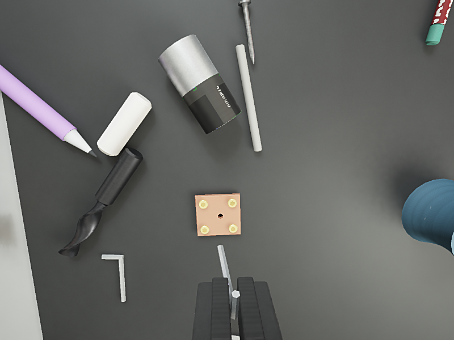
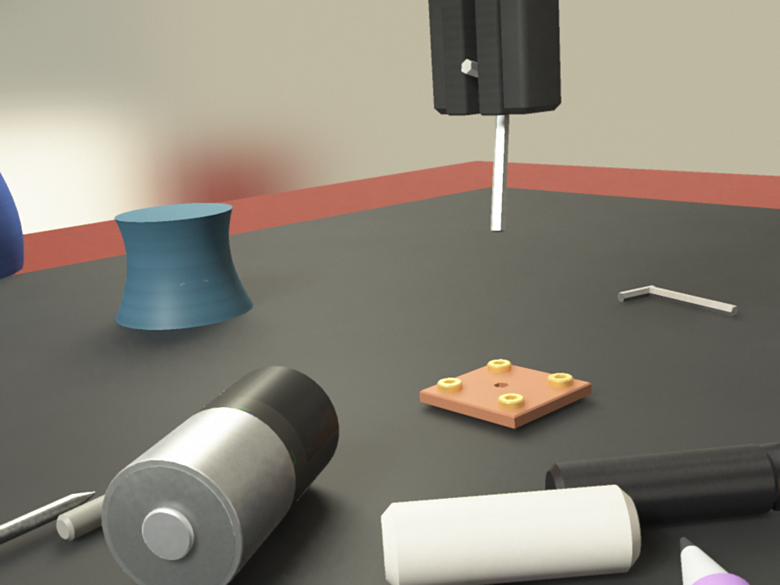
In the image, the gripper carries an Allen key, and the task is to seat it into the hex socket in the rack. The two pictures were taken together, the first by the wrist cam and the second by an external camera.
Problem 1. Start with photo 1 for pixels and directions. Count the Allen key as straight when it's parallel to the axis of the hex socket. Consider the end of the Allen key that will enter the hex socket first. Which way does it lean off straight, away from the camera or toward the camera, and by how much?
Toward the camera, 16°
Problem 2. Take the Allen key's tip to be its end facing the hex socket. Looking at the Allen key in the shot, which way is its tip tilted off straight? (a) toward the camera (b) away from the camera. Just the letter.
a
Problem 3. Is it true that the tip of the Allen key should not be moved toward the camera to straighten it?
Yes
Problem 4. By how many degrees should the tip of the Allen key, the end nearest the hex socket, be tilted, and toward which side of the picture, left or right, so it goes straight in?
8° to the right
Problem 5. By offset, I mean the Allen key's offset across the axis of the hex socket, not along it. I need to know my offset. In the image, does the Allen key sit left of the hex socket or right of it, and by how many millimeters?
Left of it, 0.6 mm
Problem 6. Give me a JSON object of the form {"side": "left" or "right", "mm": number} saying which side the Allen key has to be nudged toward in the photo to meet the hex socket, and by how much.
{"side": "right", "mm": 0.6}
